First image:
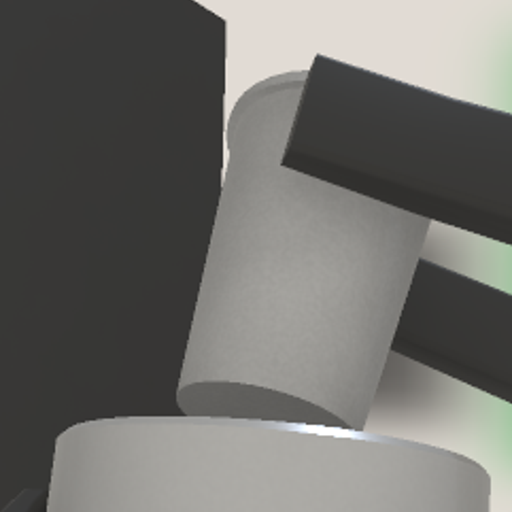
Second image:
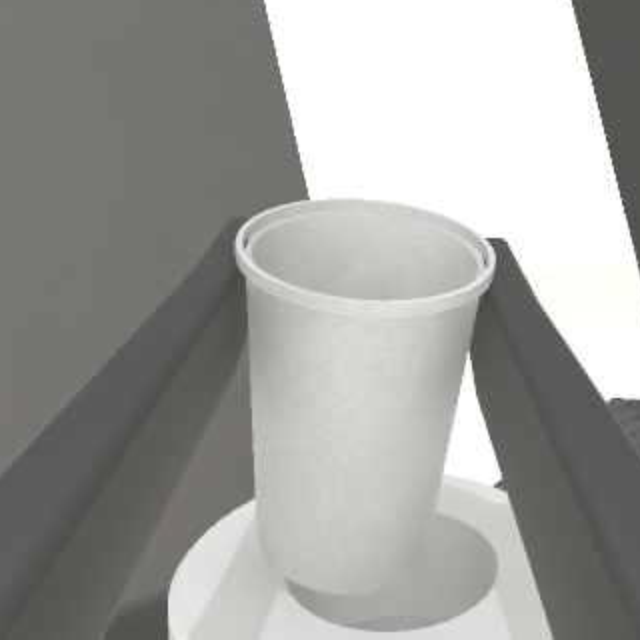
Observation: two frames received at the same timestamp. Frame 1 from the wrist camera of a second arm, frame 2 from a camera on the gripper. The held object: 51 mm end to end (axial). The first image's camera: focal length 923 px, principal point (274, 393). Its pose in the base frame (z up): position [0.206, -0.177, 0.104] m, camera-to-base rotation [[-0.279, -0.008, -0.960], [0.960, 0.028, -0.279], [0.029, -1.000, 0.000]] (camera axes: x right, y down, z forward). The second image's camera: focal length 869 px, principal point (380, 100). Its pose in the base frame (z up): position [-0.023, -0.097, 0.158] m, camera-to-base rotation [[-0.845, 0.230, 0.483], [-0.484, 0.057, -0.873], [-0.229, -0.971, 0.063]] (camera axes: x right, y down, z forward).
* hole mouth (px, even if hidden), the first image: (272, 459)
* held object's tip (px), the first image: (266, 422)
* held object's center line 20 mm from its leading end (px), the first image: (297, 309)
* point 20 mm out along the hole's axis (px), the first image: (283, 340)
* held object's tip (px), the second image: (343, 527)
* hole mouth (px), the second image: (391, 562)
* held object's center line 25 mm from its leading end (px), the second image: (354, 395)
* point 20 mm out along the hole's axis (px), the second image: (386, 443)
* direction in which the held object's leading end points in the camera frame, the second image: [-0.08, 0.97, 0.23]
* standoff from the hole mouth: 4.5 mm
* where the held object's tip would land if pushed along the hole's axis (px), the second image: (344, 553)
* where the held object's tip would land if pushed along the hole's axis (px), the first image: (263, 451)
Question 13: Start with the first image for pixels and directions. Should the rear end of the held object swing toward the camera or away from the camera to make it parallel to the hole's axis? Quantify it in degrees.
9° toward
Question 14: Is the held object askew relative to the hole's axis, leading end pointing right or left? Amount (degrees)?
9° left
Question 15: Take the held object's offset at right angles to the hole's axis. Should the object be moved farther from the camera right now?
Yes
